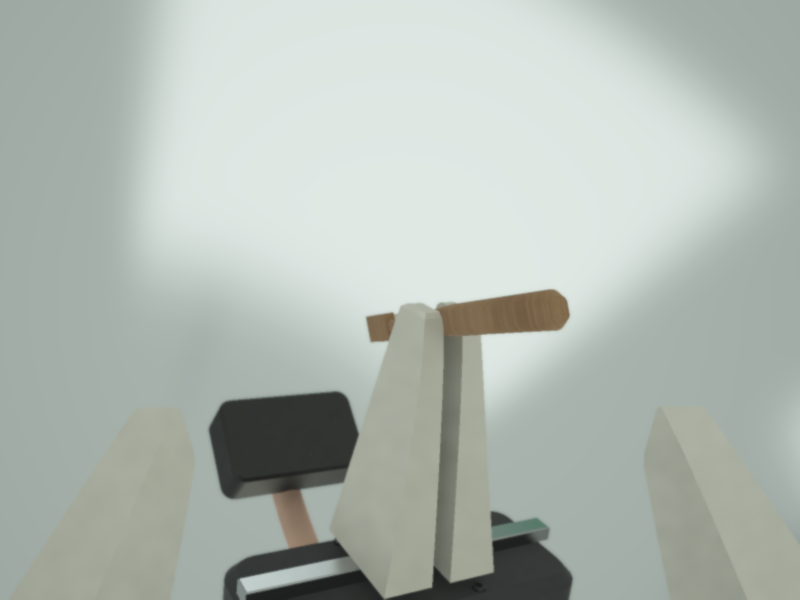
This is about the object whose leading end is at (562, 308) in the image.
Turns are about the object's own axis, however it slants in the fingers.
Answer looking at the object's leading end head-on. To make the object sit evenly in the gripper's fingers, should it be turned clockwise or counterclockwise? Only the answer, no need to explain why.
clockwise
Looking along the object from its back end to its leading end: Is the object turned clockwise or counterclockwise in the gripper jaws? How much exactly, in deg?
clockwise, 8°
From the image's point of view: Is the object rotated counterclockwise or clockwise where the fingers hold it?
counterclockwise
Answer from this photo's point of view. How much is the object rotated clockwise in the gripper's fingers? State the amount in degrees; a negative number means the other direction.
-8
